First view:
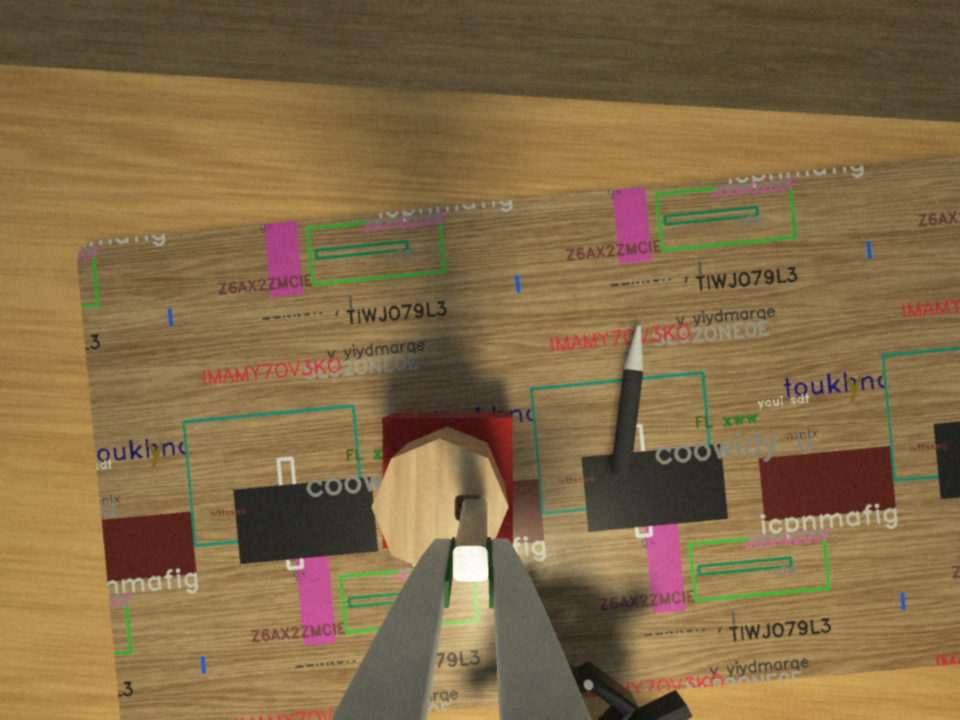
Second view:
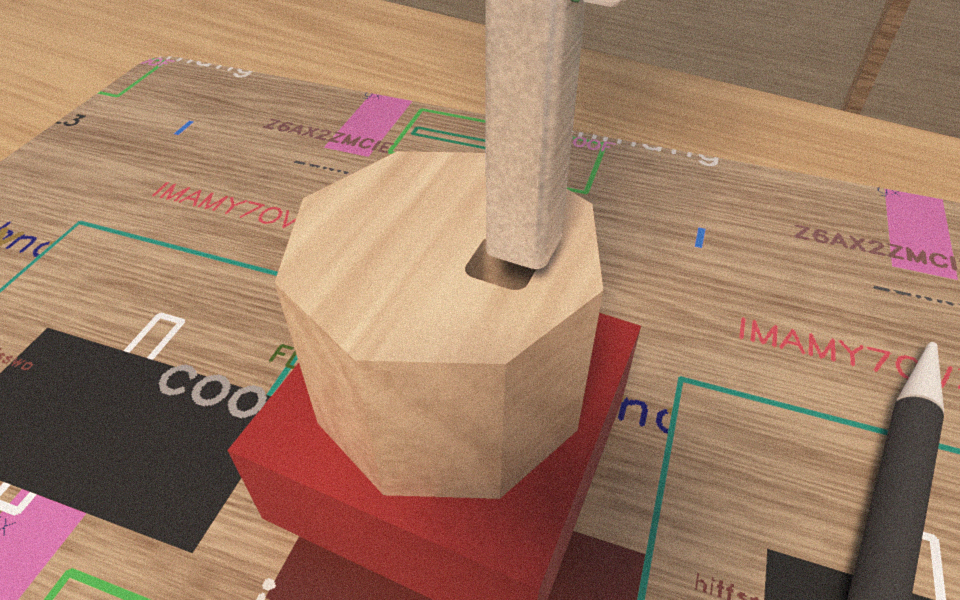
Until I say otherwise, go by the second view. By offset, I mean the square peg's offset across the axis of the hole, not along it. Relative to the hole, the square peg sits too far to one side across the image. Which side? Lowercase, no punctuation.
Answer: right
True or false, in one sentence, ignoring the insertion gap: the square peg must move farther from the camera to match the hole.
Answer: True, it must move farther from the camera.
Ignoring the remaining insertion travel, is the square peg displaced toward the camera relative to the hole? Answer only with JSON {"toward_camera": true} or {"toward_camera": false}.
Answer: {"toward_camera": true}
